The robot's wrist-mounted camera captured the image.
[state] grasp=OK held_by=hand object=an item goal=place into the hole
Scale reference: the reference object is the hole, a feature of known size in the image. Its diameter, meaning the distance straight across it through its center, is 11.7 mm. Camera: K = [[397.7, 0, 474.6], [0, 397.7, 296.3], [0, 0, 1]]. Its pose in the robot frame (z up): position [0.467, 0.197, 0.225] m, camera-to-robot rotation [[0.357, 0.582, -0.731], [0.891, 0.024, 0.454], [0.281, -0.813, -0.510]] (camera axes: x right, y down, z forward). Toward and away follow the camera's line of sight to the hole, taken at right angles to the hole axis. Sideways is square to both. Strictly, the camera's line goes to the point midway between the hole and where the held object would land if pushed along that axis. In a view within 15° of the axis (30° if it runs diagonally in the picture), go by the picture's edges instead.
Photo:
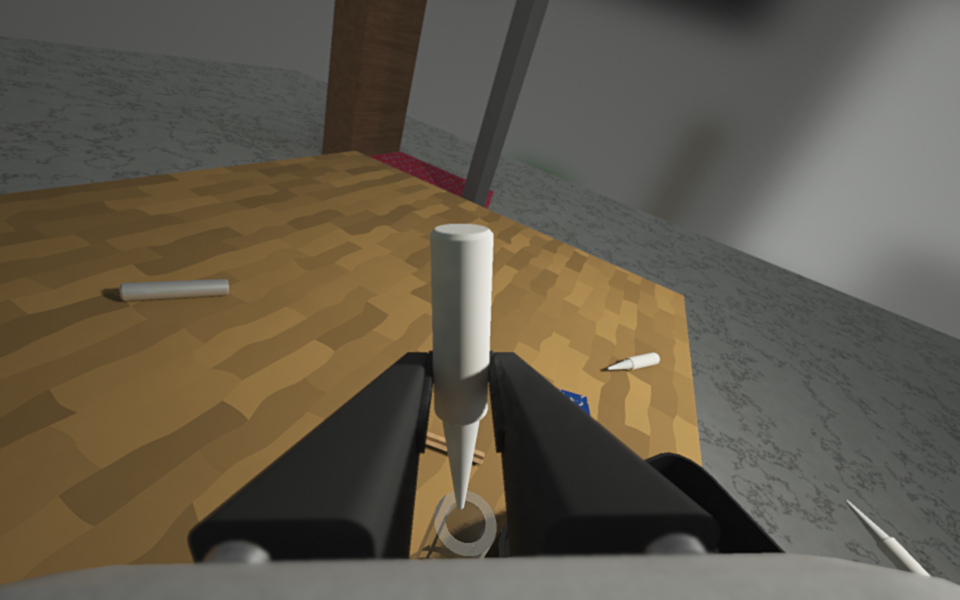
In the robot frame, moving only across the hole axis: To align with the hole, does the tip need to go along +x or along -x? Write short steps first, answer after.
Move right ≈ 3.1 mm, along [0.72, 0.69, 0.00]
Move farther from the camera ≈ 1.0 mm, along [-0.69, 0.72, 0.00]
x: 3.1 × 0.72 + 1.0 × -0.69 = 1.5 mm
Answer: +x
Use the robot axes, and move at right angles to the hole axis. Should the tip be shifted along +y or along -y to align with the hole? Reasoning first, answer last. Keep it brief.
Move right ≈ 3.1 mm, along [0.72, 0.69, 0.00]
Move farther from the camera ≈ 1.0 mm, along [-0.69, 0.72, 0.00]
y: 3.1 × 0.69 + 1.0 × 0.72 = 2.9 mm
Answer: +y
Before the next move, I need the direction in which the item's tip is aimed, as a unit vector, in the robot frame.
[0.28, 0.17, -0.95]
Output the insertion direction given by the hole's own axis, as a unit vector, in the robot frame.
[0.00, 0.00, -1.00]
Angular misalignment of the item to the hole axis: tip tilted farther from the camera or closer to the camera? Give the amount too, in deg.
closer, 4°
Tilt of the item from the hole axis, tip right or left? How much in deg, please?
right, 18°
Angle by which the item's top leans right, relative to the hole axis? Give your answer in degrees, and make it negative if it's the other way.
-18
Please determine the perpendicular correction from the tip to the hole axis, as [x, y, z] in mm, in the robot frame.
[1.5, 2.9, 0.0]
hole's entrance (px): [465, 520]
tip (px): [460, 506]
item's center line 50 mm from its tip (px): [461, 341]
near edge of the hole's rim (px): [456, 539]
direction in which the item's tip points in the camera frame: [-0.02, 0.93, 0.36]
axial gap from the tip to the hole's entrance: 6.0 mm
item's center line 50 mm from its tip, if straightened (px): [523, 375]
